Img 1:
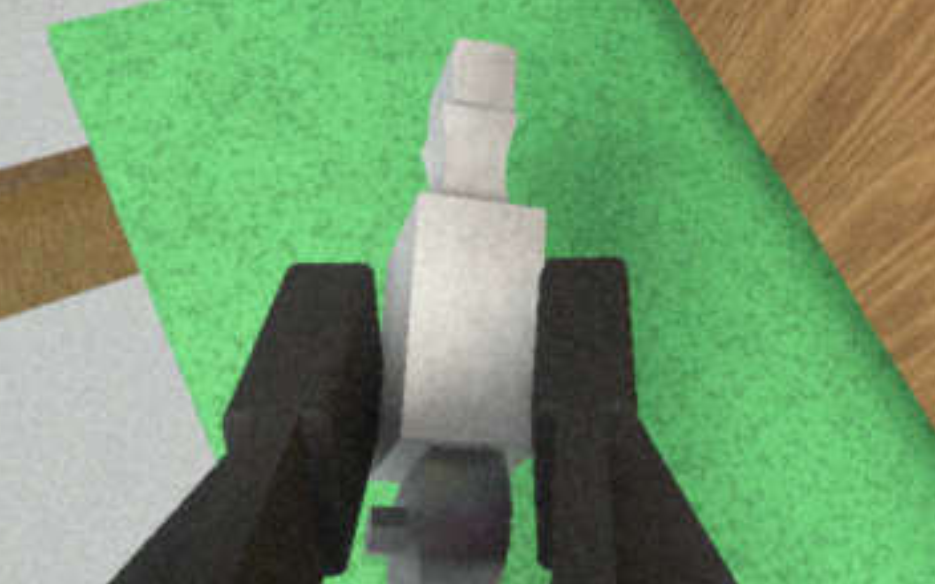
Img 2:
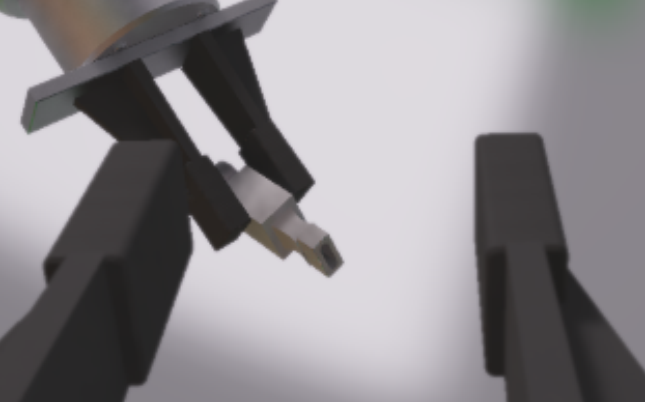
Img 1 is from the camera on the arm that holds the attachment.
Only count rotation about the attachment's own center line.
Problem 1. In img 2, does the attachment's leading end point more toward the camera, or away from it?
Toward
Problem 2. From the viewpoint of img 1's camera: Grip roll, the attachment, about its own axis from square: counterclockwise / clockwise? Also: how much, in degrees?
Clockwise, 18.2°
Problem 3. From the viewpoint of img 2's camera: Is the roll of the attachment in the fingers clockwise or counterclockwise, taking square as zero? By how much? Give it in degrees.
Counterclockwise, 18.2°
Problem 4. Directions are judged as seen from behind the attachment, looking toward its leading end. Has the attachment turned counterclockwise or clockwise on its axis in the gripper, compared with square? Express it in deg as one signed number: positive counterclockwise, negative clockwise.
-18.2
